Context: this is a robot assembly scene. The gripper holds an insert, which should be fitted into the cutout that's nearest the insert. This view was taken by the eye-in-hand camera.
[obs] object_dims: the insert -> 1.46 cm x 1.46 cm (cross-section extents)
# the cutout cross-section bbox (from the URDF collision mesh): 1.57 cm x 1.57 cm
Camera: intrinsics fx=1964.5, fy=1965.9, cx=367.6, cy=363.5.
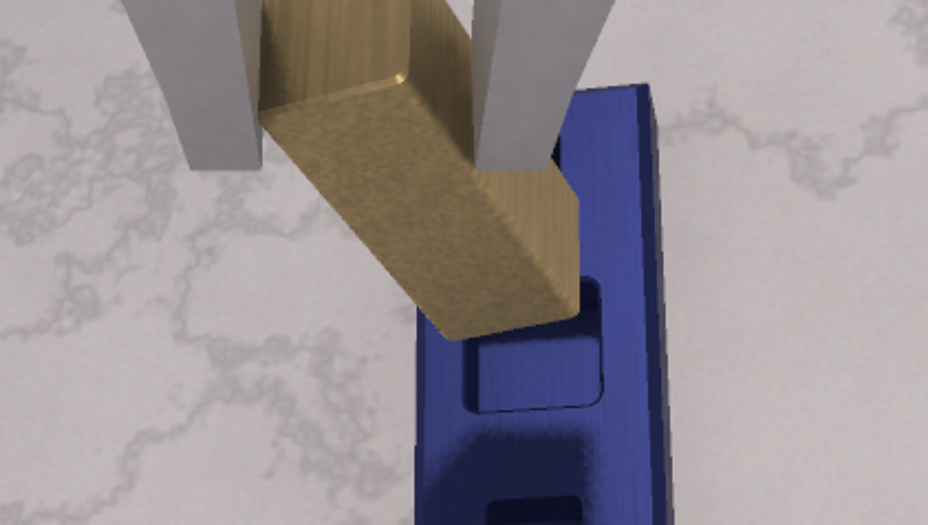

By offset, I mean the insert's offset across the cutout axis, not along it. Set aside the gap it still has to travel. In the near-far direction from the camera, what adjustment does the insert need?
Move it farther from the camera.
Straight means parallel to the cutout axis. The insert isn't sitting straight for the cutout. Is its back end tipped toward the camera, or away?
Away
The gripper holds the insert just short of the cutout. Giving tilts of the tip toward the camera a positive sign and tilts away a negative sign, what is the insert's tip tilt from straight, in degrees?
+10°
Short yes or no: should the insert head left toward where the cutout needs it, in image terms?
Yes
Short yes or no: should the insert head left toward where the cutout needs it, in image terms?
Yes
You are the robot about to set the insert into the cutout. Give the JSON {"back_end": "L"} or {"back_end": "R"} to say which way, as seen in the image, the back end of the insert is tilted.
{"back_end": "L"}
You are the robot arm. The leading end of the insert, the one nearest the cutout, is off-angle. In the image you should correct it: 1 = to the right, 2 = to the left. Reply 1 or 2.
2
